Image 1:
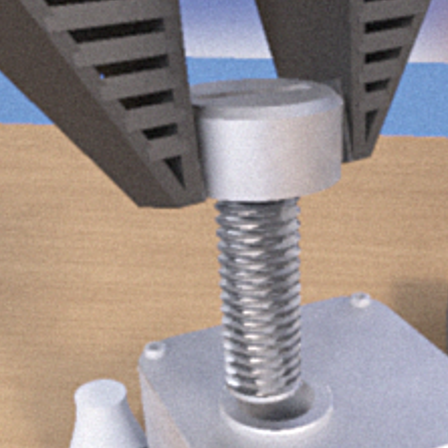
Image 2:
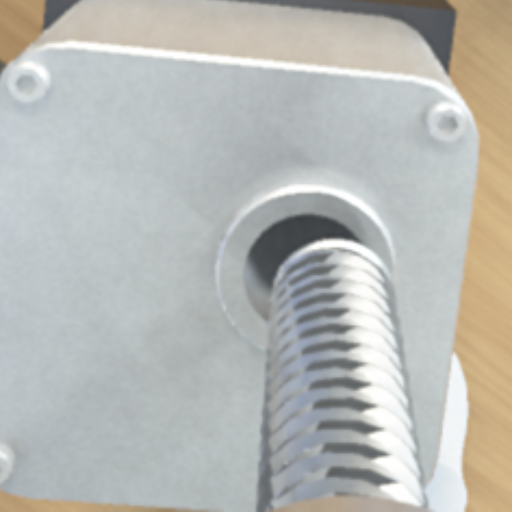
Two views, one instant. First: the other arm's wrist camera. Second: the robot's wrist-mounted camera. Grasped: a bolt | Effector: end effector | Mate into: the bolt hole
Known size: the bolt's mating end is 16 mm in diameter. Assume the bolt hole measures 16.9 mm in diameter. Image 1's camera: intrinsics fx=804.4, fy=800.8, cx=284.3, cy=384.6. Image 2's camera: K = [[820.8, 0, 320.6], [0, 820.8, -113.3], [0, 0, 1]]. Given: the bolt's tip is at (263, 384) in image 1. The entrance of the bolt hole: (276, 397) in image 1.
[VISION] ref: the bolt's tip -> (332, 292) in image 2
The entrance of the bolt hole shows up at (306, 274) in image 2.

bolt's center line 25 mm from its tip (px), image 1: (259, 272)
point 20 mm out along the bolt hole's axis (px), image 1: (275, 315)
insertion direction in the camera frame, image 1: [0.00, 0.82, 0.57]
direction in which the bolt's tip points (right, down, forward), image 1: [0.02, 0.87, 0.50]
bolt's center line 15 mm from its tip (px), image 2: (336, 381)
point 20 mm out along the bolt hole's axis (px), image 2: (311, 376)
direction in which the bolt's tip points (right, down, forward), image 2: [-0.01, -0.17, 0.99]
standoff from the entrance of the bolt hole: 4.6 mm
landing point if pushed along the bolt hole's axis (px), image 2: (330, 272)
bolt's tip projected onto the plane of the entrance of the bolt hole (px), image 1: (264, 402)
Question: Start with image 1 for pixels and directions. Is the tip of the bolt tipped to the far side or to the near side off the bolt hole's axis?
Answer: near side
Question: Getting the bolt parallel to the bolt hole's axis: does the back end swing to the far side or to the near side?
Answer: near side
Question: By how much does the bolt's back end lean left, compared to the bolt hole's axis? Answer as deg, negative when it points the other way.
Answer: 1
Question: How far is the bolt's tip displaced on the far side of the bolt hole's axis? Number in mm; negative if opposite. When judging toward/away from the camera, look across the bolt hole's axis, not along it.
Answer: -1.9
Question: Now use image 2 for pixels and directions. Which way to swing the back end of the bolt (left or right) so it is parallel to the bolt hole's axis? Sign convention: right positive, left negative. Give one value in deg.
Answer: 2
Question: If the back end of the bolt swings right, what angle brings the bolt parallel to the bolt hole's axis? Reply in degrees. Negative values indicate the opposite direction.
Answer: 2
